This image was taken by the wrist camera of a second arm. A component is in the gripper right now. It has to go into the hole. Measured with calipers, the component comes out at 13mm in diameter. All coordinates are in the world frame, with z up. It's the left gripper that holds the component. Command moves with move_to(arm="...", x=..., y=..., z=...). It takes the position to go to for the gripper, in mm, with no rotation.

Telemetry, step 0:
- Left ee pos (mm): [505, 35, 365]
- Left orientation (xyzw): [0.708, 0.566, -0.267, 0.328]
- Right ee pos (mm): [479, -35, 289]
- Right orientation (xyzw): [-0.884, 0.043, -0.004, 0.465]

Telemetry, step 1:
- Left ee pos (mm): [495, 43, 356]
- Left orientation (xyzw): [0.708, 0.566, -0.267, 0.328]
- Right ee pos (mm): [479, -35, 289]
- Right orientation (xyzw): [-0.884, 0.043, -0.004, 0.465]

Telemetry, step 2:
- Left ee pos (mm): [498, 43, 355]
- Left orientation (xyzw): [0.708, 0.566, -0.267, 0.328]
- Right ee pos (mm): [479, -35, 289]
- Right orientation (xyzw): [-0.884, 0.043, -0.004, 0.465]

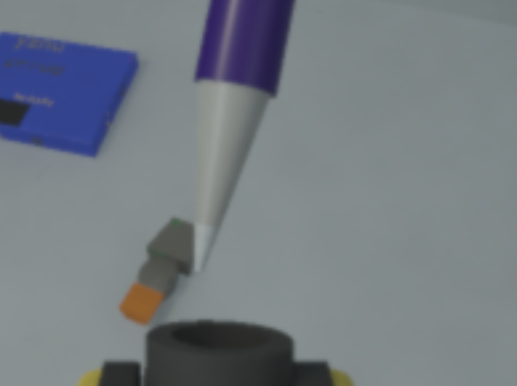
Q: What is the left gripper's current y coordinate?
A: 43 mm

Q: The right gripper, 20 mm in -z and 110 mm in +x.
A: move_to(arm="right", x=589, y=-35, z=269)
